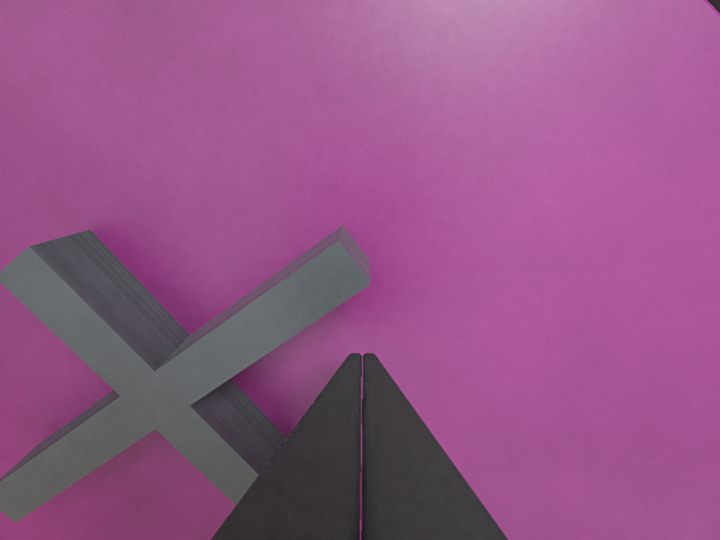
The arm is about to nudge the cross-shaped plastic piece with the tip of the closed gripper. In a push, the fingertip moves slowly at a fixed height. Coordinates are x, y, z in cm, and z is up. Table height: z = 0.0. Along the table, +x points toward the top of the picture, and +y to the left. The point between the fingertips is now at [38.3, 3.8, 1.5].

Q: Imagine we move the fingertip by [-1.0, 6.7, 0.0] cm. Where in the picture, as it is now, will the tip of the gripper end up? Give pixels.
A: [154, 387]

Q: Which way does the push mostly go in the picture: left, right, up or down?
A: left

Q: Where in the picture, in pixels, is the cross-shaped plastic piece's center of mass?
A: [173, 378]

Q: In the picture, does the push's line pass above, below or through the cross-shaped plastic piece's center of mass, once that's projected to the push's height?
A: Through it

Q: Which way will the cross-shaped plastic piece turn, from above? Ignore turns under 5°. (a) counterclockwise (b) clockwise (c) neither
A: c

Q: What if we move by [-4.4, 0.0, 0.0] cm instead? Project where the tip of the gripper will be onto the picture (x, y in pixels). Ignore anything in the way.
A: [362, 473]

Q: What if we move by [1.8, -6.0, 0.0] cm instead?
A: [562, 309]

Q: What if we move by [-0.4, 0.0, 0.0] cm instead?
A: [362, 372]

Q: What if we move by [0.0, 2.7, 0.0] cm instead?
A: [276, 360]

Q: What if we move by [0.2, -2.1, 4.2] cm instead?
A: [463, 465]

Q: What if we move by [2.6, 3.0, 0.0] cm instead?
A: [259, 283]
